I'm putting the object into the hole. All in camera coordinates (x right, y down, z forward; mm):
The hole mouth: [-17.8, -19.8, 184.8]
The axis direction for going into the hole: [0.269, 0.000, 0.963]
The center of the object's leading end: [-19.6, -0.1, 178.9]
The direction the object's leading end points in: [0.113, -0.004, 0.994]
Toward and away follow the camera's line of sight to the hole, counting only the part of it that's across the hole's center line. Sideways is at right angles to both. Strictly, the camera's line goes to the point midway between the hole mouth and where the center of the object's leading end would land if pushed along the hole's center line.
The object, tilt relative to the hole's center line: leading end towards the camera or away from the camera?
away
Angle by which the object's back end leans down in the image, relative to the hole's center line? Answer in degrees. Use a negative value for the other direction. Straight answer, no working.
-1
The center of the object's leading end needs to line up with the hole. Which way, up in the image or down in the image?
up
